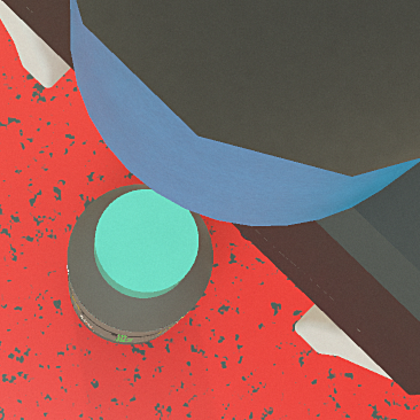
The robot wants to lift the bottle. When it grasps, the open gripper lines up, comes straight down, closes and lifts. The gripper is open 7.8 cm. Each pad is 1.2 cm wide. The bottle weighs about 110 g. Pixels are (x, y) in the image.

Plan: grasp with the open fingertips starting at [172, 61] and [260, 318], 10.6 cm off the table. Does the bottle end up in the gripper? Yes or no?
No
